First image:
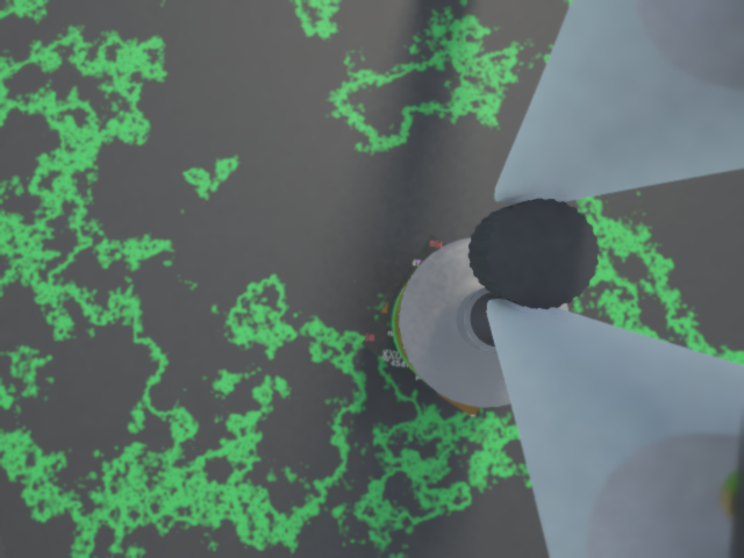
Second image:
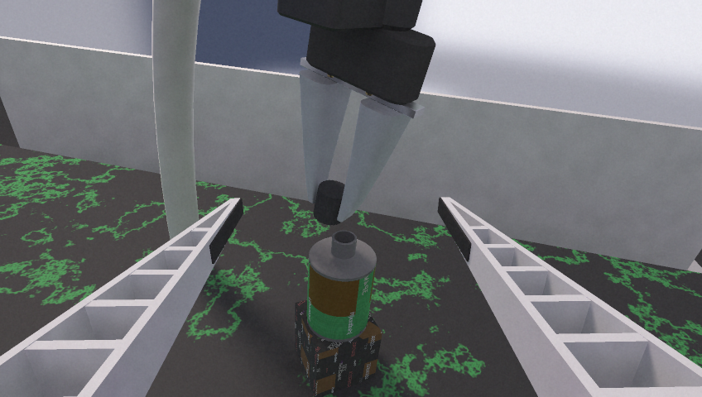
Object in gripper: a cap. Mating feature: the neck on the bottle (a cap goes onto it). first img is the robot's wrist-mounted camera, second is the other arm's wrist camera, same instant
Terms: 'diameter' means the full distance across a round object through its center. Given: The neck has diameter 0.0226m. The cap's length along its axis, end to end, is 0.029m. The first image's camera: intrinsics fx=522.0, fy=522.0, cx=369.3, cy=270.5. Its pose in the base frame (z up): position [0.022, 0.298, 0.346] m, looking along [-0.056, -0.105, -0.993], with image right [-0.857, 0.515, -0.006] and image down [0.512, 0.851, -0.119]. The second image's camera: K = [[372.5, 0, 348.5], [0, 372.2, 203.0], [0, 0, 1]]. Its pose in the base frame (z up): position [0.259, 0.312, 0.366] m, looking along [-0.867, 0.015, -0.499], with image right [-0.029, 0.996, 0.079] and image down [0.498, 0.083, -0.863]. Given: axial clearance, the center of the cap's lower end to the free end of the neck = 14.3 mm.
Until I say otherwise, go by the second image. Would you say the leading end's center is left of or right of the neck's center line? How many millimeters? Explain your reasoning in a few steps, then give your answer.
Leading end at [328, 215], neck at [344, 237]
Gap along the axis ≈ 14.3 mm
Pushed straight on, it lands at [327, 228]
Its miss has a component of 17.4 px left
Scale that way ≈ 1.1 px/mm
Offset = 17.4 / 1.1 = 15.8 mm
So: left, 15.8 mm
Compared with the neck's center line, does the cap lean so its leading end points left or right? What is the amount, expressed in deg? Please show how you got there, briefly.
Leading end at [328, 215]
20 mm back along its center line: [332, 197]
If it were straight, that would be at [329, 195]
The difference has a component of 3.1 px right
At about 1.14 px/mm, that's 3.1 / 1.14 = 2.7 mm
Its rear end leans asin(2.7 / 20) = 8° that way, so its leading end points left
So: left, 8 degrees
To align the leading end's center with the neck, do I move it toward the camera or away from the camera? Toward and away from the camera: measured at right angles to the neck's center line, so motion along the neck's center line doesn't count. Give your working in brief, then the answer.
The second image: leading end at [328, 215], neck at [344, 237]
The first image: leading end at [513, 252], neck at [498, 318]
Let g be the gap along the axis, d the offset away from the second image's camera, and s the offset to the right in the second image
s ≈ -15.9 mm
In the second image it looks 18.5 mm out along the axis: 0.82 g + 0.58 d + 0.02 s = 18.5
In the first image it looks 7.5 mm out along the axis: 0.23 g + 0.88 d + 0.42 s = 7.5
Solving: g = 14.2 mm, d = 12.4 mm
So: toward
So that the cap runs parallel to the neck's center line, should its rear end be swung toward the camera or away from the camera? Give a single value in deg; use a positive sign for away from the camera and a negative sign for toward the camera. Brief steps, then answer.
If it were straight, the cap would be seen about 58° from end-on
It's seen about 52° from end-on
Its rear end leans 58 - 52 = 6° toward the camera, so its leading end points away from the camera
So: +6
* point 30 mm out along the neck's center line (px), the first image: [524, 315]
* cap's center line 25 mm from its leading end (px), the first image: [538, 254]
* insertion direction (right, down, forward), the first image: [0.01, 0.12, 0.99]
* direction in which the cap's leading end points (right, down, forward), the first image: [0.02, -0.05, 1.00]
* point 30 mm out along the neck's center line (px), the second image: [347, 208]
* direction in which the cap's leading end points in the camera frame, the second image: [-0.21, 0.79, 0.58]
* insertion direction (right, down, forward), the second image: [-0.08, 0.86, 0.50]
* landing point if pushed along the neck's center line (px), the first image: [502, 259]
